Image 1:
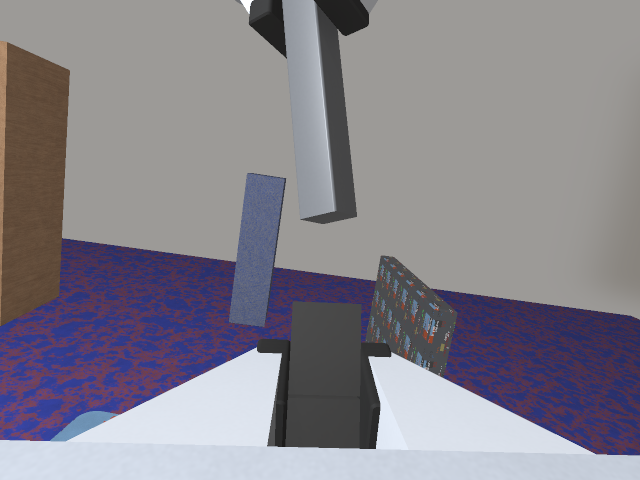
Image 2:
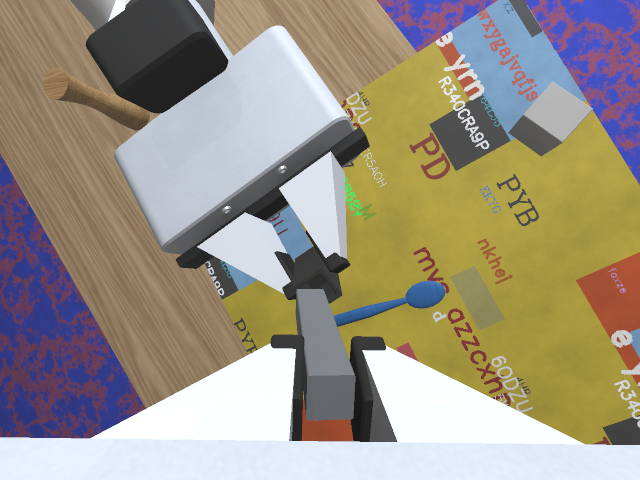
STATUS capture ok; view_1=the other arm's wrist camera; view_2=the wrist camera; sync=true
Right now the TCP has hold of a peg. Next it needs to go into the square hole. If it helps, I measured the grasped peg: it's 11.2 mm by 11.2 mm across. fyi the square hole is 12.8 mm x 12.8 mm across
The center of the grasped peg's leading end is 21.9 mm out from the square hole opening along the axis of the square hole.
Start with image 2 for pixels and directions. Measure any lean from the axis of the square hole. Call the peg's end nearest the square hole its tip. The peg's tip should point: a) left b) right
b
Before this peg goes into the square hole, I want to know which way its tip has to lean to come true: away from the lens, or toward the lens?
Toward the lens
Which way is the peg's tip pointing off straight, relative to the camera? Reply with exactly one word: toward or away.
away
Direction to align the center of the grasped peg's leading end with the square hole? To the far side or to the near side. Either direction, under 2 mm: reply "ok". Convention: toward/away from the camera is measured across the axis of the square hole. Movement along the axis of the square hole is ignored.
far side
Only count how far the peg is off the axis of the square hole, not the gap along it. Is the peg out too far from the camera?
No
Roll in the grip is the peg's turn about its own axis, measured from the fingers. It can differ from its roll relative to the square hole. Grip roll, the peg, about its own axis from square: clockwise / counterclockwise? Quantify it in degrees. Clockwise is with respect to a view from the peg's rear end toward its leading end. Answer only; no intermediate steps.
0°
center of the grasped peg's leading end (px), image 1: (329, 218)
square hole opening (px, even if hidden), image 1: (325, 304)
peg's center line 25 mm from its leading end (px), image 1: (320, 127)
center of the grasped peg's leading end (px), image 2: (309, 302)
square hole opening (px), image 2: (317, 291)
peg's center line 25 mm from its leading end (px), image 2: (314, 326)
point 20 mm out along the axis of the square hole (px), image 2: (318, 311)
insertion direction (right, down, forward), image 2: [-0.03, -0.29, 0.96]
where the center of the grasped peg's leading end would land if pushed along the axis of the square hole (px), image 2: (309, 281)
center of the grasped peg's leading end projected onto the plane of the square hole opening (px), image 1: (326, 303)
